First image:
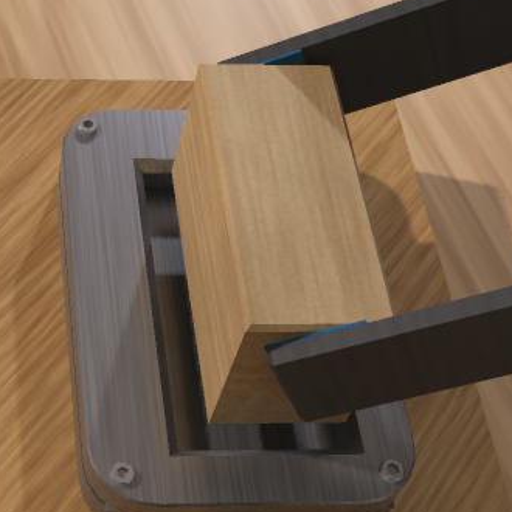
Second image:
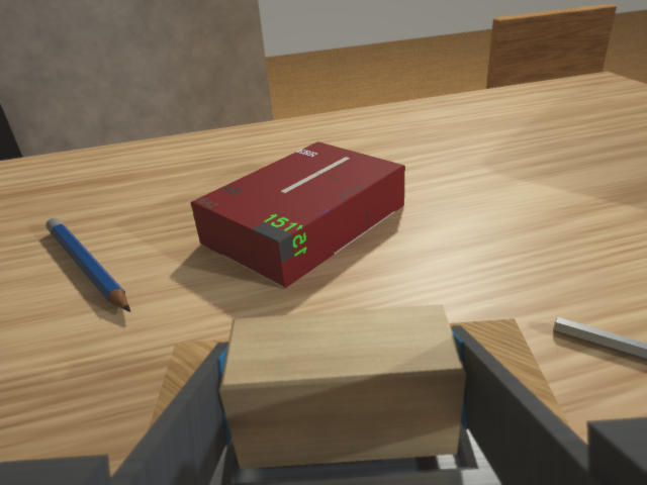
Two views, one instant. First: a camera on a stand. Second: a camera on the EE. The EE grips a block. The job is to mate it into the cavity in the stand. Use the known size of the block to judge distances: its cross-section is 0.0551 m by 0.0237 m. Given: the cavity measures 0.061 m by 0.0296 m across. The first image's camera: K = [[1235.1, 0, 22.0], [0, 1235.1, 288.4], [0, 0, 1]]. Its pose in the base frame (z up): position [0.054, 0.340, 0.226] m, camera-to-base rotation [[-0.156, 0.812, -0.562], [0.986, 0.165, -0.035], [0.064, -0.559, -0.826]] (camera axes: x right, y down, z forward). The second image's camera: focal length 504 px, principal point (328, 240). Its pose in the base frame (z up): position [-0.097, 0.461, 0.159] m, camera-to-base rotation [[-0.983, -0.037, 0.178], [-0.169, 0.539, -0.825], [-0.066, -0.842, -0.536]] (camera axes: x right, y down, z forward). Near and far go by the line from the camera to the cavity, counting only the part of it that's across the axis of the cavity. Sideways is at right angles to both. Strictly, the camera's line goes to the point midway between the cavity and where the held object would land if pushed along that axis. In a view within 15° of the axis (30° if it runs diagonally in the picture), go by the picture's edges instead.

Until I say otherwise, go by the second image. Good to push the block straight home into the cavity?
Yes. It's lined up and straight, so push it straight in.
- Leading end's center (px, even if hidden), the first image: (251, 291)
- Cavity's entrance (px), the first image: (240, 295)
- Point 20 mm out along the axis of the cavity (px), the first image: (264, 230)
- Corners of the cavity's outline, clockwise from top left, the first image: (143, 166), (291, 167), (351, 443), (180, 445)
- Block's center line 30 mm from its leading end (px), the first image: (292, 188)
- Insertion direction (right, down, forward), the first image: [-0.06, 0.56, 0.83]
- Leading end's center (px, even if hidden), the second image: (345, 424)
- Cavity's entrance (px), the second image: (345, 421)
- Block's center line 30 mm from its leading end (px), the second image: (339, 344)
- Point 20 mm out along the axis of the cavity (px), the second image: (341, 371)
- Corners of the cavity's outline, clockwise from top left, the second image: (242, 387), (442, 373), (468, 462), (229, 478)
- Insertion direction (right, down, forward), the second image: [0.07, 0.84, 0.54]
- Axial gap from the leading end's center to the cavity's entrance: 1.4 mm
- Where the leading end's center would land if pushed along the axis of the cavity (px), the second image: (345, 427)
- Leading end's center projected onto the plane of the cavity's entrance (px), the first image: (250, 295)
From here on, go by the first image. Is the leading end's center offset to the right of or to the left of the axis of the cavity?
Right
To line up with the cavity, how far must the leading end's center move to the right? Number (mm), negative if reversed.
-1.7
